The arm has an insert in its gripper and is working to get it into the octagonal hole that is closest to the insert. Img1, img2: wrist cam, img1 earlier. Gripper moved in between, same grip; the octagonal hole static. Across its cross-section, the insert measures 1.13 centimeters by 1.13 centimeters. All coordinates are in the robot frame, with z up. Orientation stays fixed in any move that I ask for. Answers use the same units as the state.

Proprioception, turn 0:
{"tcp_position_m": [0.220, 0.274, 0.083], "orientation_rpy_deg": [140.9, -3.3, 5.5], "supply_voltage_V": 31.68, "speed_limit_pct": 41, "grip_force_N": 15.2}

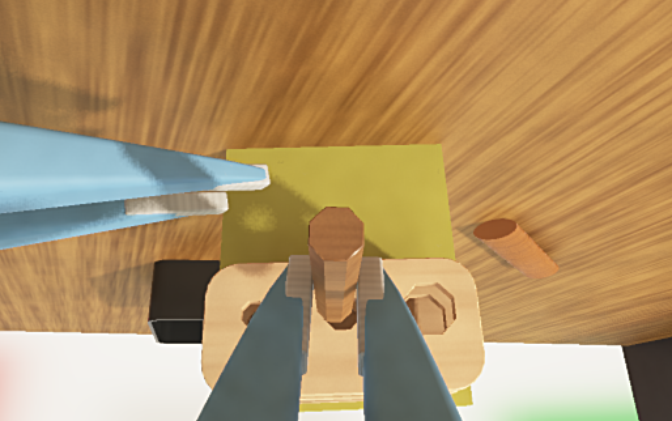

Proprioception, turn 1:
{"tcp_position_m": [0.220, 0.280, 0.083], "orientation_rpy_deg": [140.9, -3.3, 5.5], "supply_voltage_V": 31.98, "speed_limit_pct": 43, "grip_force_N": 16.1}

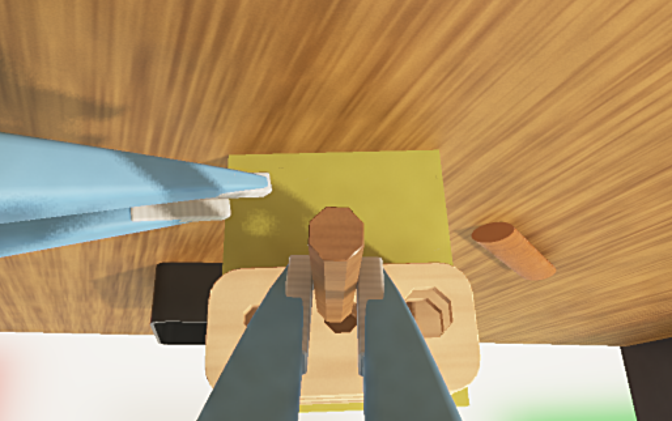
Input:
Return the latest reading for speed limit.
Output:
43%
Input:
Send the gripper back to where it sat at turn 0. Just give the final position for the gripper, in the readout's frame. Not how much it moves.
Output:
[0.220, 0.274, 0.083]
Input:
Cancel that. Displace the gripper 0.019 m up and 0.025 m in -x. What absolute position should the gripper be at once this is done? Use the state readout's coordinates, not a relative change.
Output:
[0.195, 0.280, 0.102]
